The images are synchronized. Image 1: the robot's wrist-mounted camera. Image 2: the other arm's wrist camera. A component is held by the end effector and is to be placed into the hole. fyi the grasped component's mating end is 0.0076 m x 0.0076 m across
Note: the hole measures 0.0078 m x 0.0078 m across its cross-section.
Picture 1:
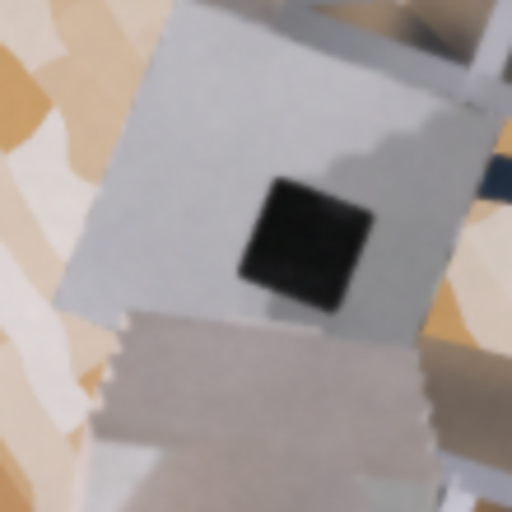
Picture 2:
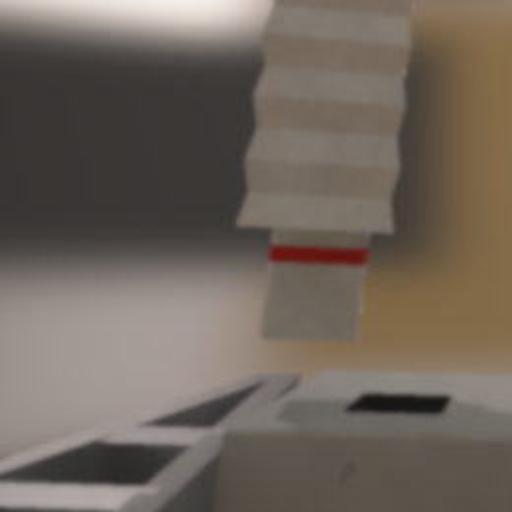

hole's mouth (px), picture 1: (305, 245)
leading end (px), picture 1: (260, 374)
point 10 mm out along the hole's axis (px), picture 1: (292, 284)
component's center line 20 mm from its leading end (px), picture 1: (252, 487)
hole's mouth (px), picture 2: (400, 403)
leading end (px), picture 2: (312, 331)
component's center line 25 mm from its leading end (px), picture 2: (346, 37)
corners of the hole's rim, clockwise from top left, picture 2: (341, 412), (363, 392), (453, 395), (442, 415)
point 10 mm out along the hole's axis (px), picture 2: (409, 274)
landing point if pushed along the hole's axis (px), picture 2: (305, 401)
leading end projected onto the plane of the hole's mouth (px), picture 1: (269, 349)
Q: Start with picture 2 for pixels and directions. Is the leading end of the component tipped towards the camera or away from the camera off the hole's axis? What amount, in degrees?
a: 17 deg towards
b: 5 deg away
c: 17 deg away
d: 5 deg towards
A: b
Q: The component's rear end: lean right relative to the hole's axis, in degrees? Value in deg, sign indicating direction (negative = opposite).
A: 1
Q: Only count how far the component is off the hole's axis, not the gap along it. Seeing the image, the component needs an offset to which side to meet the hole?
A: The right
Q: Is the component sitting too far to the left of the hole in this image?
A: Yes
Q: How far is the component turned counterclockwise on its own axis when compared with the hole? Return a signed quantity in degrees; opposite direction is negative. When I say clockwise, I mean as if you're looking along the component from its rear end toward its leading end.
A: 12
